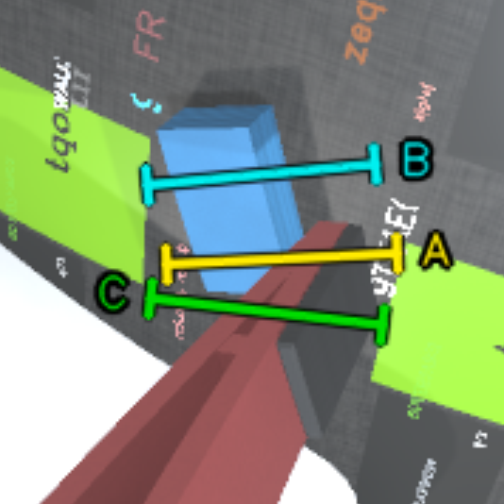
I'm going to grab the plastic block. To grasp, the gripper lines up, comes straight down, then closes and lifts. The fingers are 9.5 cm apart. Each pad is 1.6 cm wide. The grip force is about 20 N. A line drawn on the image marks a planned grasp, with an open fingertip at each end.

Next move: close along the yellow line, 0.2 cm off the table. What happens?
It's held firmly, and lifts cleanly.
